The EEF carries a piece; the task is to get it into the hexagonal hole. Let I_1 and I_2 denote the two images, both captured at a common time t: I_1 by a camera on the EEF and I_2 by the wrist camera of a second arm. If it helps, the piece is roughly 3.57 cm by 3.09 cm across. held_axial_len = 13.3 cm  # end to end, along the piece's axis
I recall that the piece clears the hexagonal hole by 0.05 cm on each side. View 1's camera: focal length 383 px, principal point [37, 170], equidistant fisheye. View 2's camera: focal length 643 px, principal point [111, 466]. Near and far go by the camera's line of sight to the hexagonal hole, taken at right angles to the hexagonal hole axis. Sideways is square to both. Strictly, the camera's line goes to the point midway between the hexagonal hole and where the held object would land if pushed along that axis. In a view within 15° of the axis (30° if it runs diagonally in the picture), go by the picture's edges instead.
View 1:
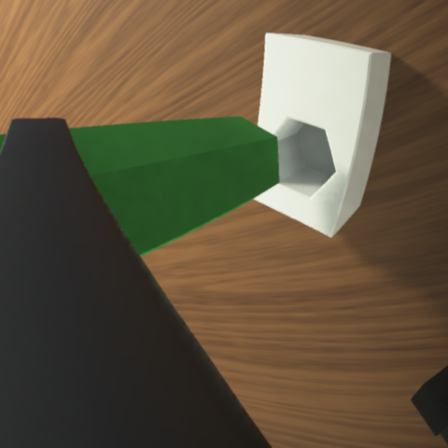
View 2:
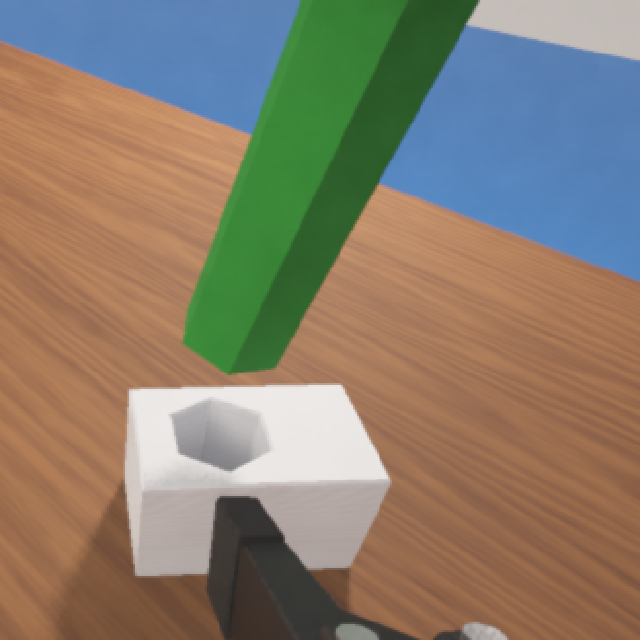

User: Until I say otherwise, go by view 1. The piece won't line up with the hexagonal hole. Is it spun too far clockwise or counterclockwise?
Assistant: It's spun 12° too far clockwise.

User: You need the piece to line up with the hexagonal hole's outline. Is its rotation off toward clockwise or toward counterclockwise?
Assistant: It's off toward clockwise.

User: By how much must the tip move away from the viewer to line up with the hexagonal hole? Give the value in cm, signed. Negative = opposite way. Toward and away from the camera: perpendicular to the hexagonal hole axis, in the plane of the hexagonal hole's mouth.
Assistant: -0.9

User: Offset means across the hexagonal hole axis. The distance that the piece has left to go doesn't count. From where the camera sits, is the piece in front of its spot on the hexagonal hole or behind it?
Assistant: behind

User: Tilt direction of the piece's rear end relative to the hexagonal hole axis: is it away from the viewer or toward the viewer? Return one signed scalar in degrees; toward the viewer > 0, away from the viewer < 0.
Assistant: 12

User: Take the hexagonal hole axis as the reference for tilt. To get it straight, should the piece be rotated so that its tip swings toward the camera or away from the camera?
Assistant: Toward the camera

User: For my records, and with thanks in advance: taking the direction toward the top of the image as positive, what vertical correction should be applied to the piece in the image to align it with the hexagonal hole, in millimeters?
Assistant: -10 mm

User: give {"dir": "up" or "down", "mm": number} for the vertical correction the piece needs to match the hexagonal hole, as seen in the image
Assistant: {"dir": "down", "mm": 10}

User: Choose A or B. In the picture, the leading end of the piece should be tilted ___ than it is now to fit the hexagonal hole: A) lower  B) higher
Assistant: B

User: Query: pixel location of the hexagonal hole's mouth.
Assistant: [300, 158]

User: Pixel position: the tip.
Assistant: [243, 160]

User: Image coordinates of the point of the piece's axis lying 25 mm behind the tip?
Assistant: [217, 168]

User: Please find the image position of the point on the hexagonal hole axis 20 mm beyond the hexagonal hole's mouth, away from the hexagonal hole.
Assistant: [280, 169]

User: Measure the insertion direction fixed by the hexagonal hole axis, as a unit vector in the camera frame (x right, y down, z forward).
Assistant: [0.88, -0.24, 0.41]

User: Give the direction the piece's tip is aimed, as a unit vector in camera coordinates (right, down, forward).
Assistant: [0.80, -0.13, 0.59]

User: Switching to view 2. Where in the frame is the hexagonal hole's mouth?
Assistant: [220, 432]

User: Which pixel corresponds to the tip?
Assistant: [230, 338]

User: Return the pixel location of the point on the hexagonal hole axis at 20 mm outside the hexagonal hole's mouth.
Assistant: [229, 386]

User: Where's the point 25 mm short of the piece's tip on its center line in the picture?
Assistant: [259, 275]

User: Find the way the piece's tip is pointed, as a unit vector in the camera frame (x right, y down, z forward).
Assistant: [-0.19, 0.59, 0.78]

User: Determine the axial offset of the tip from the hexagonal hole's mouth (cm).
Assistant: 2.9

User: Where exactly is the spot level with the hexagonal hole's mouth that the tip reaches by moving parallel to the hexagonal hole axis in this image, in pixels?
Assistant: [217, 407]

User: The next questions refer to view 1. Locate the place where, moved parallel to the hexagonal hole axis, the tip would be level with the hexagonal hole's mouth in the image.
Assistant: [276, 146]

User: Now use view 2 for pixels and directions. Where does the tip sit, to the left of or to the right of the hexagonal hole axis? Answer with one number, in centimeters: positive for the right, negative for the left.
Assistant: -0.2

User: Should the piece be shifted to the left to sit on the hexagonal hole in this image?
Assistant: No

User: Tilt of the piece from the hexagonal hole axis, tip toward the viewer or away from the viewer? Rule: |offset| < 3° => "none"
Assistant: away

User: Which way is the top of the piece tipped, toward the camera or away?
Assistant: toward
